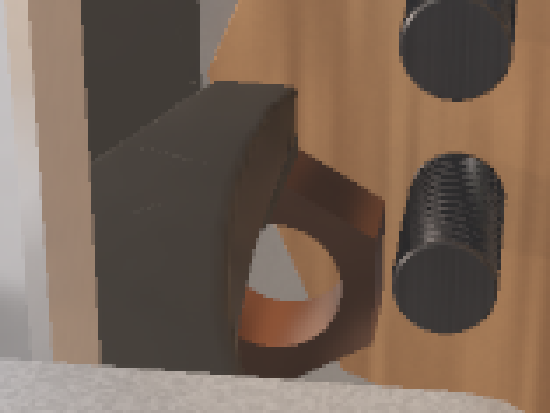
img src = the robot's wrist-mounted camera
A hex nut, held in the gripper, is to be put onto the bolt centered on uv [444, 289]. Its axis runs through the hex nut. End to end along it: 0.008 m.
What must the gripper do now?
Tilt the hex nut's rear end 3 deg away from the viewer, pivoting on its leading end. Move the hex nut 14.1 mm to the right and 5.5 mm away from the viewer. Then guide it straight on.
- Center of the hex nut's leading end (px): [288, 243]
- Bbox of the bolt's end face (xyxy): [392, 242, 497, 335]
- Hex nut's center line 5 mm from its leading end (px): [280, 268]
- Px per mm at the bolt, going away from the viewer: 9.7
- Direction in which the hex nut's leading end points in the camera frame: [-0.03, -0.39, 0.92]
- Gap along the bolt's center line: 8.1 mm
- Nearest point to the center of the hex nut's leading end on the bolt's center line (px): [438, 333]
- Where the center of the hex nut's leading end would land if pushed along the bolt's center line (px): [302, 202]
